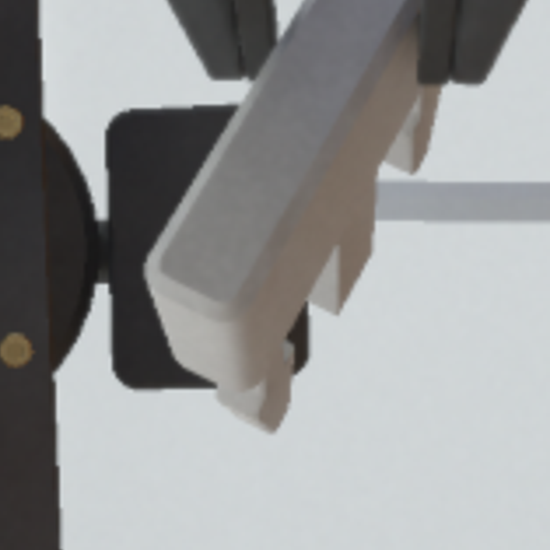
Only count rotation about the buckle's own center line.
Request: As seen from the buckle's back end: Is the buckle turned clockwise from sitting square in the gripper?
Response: yes

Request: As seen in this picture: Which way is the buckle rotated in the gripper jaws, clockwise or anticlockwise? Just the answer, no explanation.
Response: clockwise
